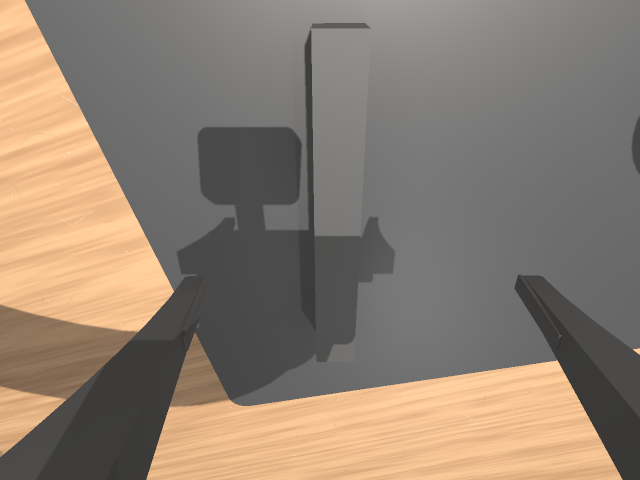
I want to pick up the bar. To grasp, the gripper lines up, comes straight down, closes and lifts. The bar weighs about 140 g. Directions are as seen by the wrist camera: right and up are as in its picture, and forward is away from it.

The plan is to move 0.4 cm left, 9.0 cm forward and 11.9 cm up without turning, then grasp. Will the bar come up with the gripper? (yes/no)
no

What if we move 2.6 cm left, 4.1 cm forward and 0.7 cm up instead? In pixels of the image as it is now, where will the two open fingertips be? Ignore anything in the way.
(166, 248) and (386, 248)
